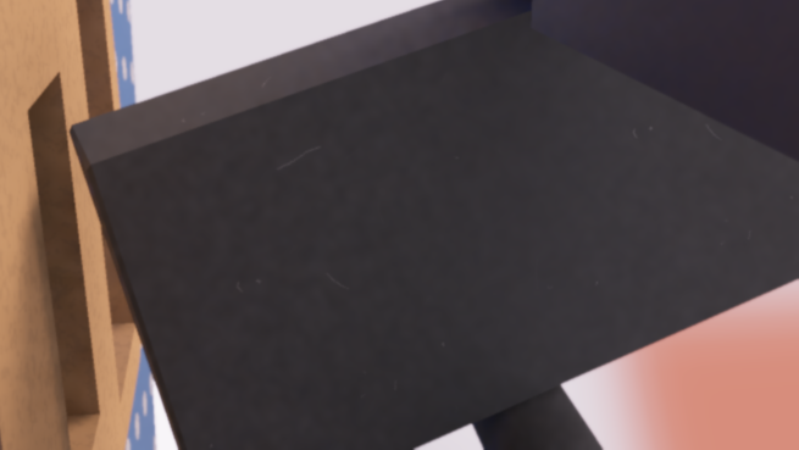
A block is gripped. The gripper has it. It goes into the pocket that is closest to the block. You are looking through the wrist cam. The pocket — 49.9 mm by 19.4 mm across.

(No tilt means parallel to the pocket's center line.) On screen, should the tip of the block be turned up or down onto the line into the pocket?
up
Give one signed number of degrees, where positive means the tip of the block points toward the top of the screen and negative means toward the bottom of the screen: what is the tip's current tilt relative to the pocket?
-18
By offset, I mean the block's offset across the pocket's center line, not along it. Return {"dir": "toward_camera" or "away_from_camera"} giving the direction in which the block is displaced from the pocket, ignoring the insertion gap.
{"dir": "toward_camera"}
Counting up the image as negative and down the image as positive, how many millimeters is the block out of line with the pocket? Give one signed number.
+5.8 mm
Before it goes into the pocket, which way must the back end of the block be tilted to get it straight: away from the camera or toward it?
The back end must be tilted 9° toward the camera.
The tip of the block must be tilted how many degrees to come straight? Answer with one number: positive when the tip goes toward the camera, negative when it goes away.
-9°
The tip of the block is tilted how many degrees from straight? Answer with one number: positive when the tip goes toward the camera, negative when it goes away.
+9°
